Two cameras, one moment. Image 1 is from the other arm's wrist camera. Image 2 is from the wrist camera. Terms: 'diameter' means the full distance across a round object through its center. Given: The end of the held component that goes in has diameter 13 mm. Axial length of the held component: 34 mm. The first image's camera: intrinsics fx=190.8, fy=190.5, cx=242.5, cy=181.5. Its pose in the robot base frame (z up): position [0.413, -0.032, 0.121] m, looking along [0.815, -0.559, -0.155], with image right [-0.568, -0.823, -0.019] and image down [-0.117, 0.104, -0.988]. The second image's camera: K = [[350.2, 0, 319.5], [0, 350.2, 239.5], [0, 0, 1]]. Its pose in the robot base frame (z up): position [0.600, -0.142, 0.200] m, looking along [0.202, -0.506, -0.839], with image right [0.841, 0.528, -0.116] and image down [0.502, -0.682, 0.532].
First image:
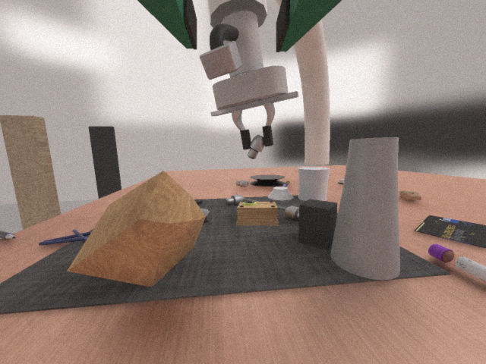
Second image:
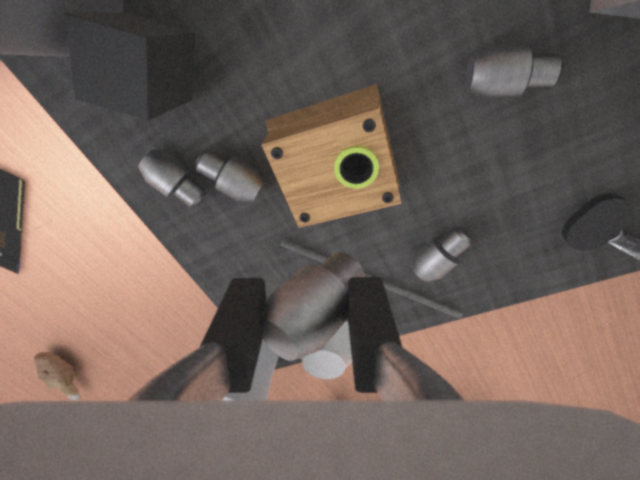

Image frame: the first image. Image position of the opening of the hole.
(249,202)

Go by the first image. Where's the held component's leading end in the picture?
(250,157)

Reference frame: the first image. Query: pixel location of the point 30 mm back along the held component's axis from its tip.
(260,138)

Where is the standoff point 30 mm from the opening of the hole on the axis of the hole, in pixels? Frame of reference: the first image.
(249,182)

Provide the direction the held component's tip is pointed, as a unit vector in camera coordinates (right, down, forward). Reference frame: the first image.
[-0.46, 0.85, 0.26]

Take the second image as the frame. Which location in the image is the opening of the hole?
(356,168)

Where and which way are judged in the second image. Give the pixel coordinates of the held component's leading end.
(349,266)

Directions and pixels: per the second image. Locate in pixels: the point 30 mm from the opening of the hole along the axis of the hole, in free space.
(355,203)

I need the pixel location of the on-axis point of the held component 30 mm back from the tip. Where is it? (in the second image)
(287,330)

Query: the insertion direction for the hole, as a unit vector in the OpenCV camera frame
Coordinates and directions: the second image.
[0.09, -0.60, 0.79]

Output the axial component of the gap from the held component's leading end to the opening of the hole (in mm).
65 mm

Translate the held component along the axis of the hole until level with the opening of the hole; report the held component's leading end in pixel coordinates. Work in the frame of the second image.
(352,172)

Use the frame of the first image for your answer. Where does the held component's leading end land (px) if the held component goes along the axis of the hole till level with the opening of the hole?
(251,202)

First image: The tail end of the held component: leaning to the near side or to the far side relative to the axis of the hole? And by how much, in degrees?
near side, 12°

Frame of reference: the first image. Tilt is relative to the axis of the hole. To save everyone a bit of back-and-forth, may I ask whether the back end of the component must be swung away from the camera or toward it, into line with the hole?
Away

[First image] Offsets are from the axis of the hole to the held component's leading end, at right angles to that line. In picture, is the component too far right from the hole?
Yes

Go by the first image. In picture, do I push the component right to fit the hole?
No

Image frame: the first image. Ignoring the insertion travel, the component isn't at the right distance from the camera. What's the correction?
Bring it closer to the camera.

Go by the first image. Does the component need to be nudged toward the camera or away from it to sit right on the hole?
Toward it

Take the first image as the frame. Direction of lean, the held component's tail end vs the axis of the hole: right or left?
right

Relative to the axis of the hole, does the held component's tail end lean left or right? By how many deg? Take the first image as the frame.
right, 28°
